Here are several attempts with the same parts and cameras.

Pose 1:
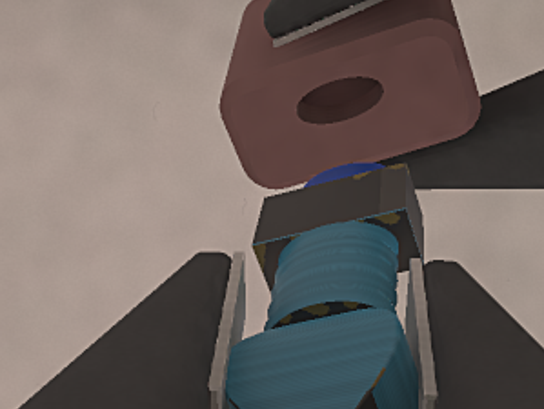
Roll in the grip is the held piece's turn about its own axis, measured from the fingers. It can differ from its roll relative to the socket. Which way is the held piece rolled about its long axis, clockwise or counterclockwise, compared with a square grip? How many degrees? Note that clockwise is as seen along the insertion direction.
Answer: counterclockwise, 19 degrees
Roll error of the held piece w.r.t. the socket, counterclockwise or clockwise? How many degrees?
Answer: clockwise, 1 degree
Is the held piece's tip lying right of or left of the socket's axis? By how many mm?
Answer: right, 1 mm
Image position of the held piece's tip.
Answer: (346, 181)
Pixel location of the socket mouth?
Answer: (339, 100)
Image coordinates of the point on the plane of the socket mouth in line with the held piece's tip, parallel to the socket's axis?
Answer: (346, 108)
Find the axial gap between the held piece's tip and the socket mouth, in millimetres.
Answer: 27 mm

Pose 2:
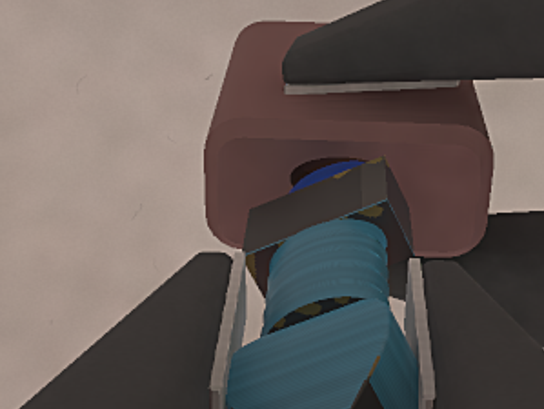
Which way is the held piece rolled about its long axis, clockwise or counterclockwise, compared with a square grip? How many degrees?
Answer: counterclockwise, 26 degrees
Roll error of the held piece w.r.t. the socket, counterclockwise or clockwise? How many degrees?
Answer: counterclockwise, 26 degrees
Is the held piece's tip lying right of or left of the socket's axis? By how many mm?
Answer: left, 2 mm
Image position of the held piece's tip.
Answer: (329, 183)
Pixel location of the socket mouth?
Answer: (341, 180)
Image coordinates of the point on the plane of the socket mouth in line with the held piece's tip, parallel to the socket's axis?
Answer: (330, 179)
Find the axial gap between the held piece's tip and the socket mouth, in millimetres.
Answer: 1 mm

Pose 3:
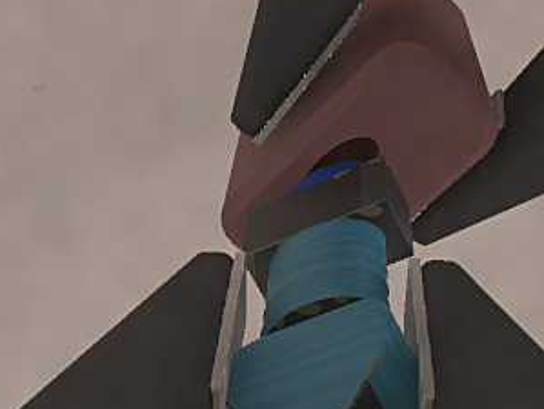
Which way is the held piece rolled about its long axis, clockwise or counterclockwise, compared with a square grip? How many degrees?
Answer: counterclockwise, 27 degrees
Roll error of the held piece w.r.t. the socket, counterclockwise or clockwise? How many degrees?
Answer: clockwise, 22 degrees
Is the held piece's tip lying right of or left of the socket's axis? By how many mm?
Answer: left, 1 mm
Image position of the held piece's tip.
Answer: (329, 183)
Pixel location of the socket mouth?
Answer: (338, 175)
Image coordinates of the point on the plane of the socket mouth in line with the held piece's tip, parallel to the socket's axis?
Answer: (329, 183)
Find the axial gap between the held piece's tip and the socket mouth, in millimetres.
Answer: 0 mm

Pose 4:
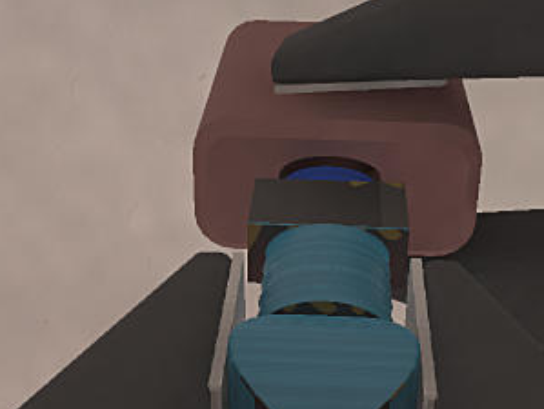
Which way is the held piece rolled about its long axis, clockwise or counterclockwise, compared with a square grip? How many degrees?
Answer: 0 degrees
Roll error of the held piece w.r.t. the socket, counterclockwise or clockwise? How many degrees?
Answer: 0 degrees
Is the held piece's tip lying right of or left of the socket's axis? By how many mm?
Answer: 0 mm
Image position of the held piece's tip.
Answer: (329, 183)
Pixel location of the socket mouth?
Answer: (330, 178)
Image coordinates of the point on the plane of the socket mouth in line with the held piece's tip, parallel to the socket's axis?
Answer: (330, 178)
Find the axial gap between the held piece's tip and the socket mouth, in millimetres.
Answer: 2 mm

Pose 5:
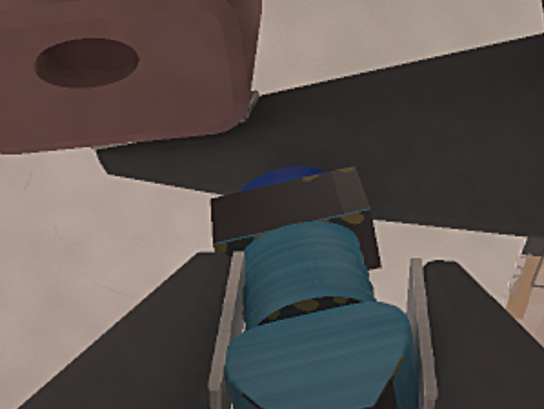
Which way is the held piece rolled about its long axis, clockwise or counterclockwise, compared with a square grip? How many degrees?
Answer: counterclockwise, 12 degrees
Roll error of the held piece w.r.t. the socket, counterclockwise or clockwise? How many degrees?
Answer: counterclockwise, 5 degrees
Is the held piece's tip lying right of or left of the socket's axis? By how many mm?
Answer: right, 32 mm
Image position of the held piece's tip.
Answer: (284, 185)
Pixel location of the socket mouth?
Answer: (86, 63)
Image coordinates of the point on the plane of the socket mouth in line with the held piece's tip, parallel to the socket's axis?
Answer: (284, 171)
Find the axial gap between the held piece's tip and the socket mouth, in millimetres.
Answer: 5 mm

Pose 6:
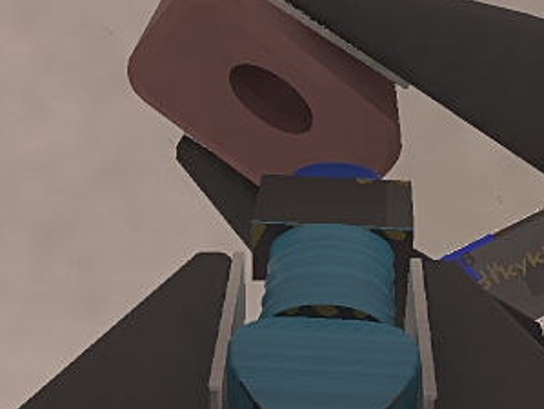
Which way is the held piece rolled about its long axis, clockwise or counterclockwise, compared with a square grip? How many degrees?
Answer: 0 degrees
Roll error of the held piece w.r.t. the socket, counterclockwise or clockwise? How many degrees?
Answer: counterclockwise, 38 degrees
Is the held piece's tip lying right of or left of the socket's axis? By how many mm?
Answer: right, 11 mm
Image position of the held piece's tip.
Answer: (337, 179)
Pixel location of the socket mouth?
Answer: (271, 99)
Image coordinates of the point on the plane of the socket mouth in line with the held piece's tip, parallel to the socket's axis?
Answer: (337, 147)
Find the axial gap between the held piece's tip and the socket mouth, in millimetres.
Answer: 11 mm

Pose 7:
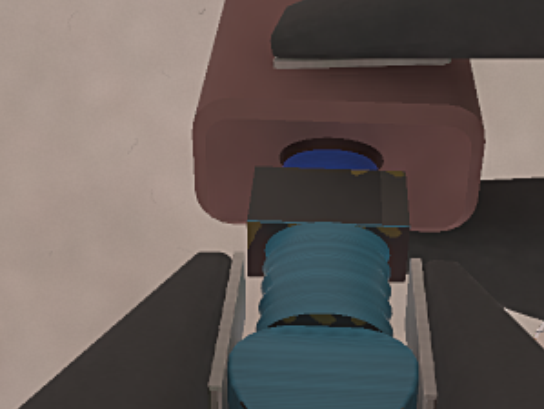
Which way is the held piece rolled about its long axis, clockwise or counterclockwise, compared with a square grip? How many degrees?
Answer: 0 degrees
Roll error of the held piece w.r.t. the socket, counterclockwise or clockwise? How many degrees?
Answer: 0 degrees
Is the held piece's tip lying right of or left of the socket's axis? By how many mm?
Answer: 0 mm
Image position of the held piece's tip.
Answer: (330, 165)
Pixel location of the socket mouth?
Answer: (331, 159)
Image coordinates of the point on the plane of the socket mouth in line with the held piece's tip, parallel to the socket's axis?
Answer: (330, 159)
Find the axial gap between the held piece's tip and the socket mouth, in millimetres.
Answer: 2 mm

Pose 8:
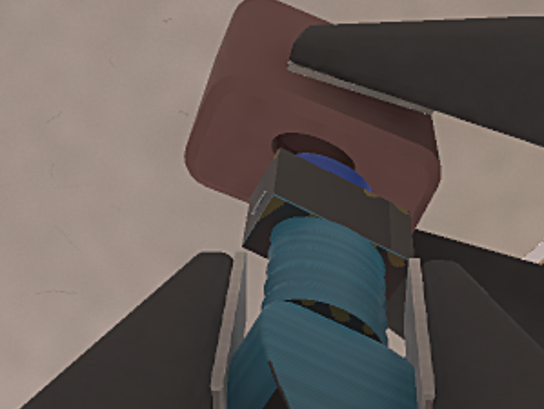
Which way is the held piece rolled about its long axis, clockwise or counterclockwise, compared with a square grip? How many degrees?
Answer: clockwise, 27 degrees
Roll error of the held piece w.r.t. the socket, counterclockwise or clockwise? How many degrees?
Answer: clockwise, 5 degrees
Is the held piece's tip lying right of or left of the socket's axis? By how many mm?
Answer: right, 3 mm
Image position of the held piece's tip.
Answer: (331, 177)
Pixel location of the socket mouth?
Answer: (313, 157)
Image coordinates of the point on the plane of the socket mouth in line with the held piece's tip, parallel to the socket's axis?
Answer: (333, 113)
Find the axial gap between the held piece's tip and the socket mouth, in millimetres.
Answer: 24 mm
